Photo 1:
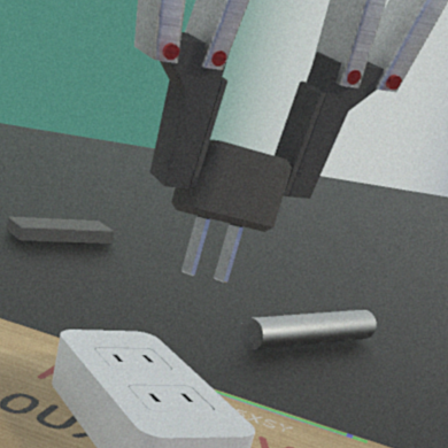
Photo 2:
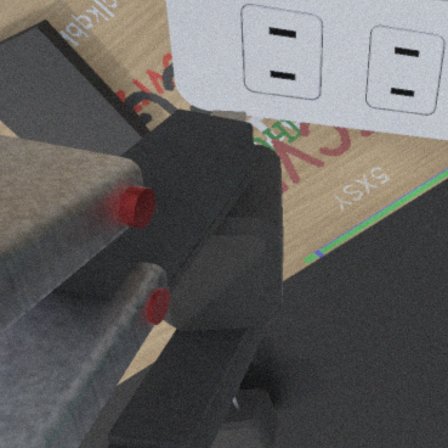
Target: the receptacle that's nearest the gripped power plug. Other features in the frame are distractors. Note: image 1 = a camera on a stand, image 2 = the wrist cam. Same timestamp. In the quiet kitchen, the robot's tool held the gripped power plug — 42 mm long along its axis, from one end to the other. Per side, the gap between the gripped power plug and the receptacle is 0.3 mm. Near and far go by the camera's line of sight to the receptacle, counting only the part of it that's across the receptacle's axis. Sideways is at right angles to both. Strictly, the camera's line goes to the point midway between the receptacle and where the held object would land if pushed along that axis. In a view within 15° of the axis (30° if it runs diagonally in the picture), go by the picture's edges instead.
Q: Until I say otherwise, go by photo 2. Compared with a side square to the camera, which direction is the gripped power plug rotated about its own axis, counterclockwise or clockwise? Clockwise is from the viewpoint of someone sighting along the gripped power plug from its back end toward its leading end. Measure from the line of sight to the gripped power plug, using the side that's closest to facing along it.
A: Counterclockwise
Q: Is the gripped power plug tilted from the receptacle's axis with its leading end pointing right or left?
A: Left
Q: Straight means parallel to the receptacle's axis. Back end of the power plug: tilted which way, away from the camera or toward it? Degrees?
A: Away from the camera, 5°
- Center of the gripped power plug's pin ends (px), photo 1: x=204, y=277
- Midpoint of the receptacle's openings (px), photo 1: x=170, y=397
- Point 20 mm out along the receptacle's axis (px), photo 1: x=182, y=345
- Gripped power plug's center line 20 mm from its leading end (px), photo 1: x=221, y=217
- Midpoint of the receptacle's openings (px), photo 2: x=282, y=54
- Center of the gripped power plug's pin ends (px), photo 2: x=232, y=135
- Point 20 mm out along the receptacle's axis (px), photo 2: x=269, y=86
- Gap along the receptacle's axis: 46 mm
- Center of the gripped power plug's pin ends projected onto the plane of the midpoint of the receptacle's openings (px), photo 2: x=270, y=52
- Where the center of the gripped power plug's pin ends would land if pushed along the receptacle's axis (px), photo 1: x=175, y=401
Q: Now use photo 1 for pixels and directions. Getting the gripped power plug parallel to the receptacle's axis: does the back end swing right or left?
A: Left
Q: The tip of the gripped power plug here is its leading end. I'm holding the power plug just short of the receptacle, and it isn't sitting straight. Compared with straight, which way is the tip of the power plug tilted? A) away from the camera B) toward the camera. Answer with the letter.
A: B
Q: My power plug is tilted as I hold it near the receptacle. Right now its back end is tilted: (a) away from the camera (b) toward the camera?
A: a
